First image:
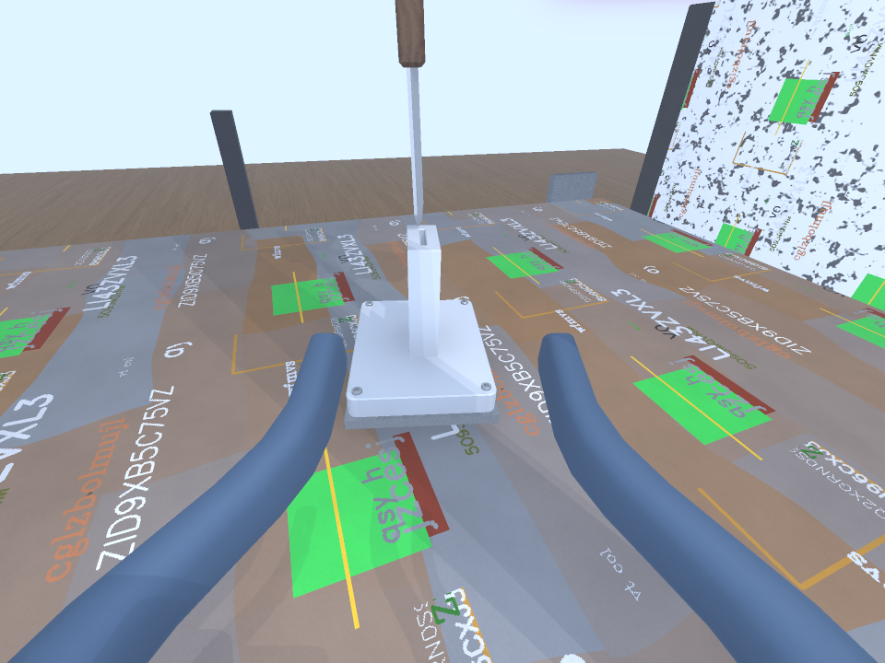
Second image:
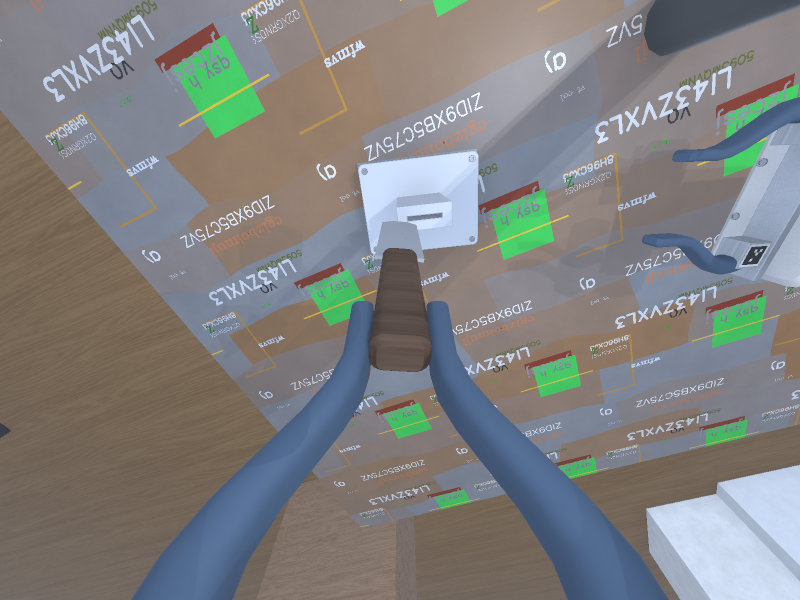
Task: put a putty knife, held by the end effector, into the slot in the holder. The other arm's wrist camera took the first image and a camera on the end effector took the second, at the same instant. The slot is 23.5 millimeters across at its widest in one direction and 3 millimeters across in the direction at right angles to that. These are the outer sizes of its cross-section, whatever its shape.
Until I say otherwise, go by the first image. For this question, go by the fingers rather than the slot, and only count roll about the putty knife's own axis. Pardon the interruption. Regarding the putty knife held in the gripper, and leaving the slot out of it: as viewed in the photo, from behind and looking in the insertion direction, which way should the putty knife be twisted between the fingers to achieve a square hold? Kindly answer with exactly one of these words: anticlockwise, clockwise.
anticlockwise

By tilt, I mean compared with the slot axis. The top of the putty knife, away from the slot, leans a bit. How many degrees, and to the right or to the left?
2.4° to the left

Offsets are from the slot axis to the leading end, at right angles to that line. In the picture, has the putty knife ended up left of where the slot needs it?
Yes

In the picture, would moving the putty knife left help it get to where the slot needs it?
No

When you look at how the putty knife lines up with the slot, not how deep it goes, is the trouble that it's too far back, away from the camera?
Yes

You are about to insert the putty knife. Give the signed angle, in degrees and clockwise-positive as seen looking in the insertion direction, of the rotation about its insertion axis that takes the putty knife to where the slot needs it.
-10.8°
